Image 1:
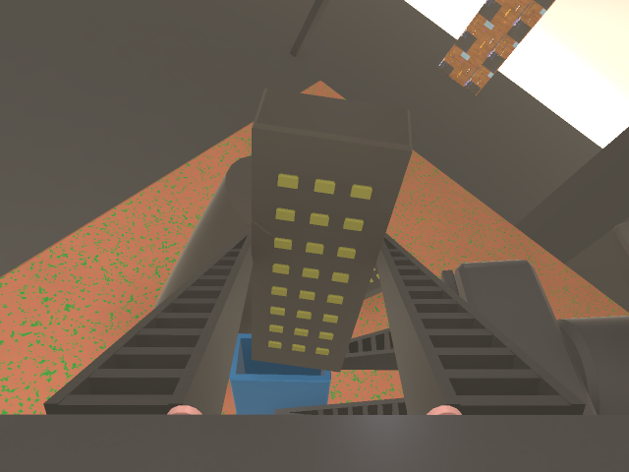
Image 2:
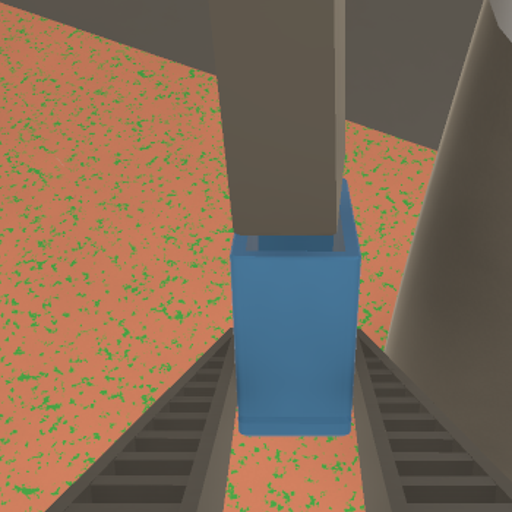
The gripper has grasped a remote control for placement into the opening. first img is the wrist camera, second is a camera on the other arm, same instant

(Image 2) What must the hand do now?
Tilt the remote control's tail end 3° right and 4° away from the camera, pivoting on its tip. Twist it 6° counterclockwise, as seen from its tail end. Move the remote control 7 mm away from the camera. Then guide it straight in.
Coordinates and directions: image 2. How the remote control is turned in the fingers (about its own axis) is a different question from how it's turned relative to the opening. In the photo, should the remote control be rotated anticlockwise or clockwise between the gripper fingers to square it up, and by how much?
It should be rotated 6° anticlockwise between the fingers.
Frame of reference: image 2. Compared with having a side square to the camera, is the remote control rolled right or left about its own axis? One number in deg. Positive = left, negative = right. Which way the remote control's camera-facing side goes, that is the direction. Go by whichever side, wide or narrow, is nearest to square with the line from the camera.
7
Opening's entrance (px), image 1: [281, 356]
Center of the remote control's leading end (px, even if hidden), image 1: [298, 349]
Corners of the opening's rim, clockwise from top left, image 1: [240, 338], [324, 340], [324, 375], [235, 373]
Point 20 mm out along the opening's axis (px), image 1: [280, 331]
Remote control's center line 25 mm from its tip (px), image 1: [303, 317]
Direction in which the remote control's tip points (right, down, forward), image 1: [-0.10, 0.66, 0.75]
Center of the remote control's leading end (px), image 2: [296, 191]
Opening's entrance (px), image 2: [295, 211]
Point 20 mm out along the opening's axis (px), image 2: [296, 105]
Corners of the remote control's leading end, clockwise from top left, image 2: [268, 157], [340, 156], [331, 235], [240, 235]
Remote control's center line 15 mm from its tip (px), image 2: [292, 107]
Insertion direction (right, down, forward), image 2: [-0.01, 0.85, 0.53]
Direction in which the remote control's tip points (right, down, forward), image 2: [0.04, 0.81, 0.59]
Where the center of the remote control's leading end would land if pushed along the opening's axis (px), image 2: [295, 225]
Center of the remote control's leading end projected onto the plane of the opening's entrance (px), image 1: [297, 356]
